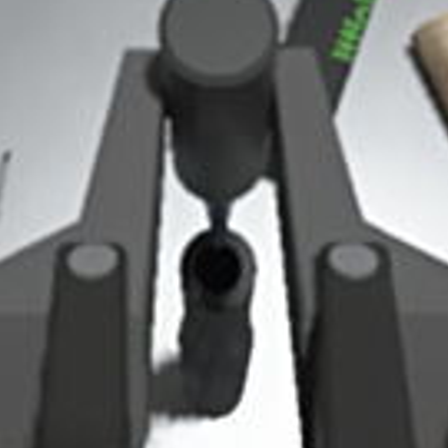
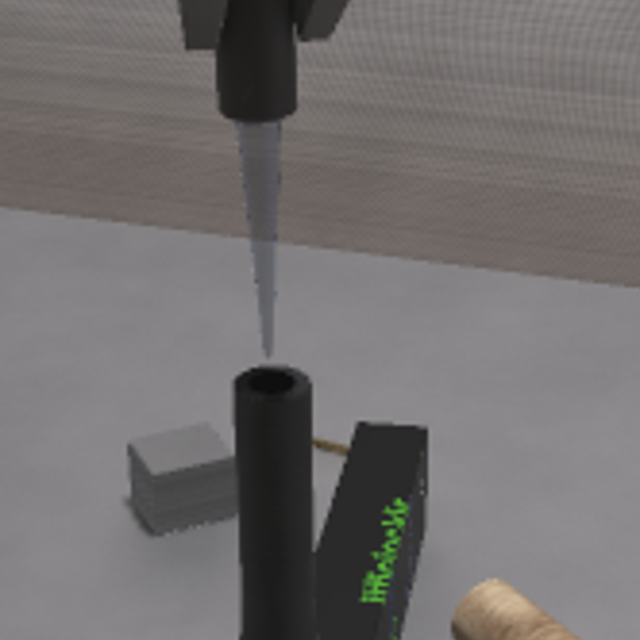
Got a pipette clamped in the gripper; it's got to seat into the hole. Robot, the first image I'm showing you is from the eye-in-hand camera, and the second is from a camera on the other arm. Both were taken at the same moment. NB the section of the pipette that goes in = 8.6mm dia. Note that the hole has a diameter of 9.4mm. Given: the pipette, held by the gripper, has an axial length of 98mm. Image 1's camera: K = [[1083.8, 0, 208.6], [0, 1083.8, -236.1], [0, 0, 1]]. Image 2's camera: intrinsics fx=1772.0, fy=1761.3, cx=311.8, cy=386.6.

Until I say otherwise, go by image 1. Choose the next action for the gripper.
Move the pipette 3 mm toward the bottom of the picture. Then guide it straight in.
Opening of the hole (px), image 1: [218, 268]
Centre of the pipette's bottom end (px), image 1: [218, 243]
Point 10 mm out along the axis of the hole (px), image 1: [218, 255]
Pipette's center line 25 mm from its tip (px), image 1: [218, 204]
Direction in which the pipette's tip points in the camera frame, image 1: [0.01, 0.61, 0.79]
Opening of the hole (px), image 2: [271, 382]
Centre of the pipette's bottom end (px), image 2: [268, 355]
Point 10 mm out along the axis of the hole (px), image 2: [270, 337]
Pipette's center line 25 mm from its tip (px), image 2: [263, 237]
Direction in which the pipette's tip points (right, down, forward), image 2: [0.03, 0.89, 0.46]
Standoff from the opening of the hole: 4 mm
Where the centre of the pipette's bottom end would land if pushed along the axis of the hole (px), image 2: [268, 374]
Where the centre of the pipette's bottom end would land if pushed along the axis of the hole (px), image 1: [218, 248]

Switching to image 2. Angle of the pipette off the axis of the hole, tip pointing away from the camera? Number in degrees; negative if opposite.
-1
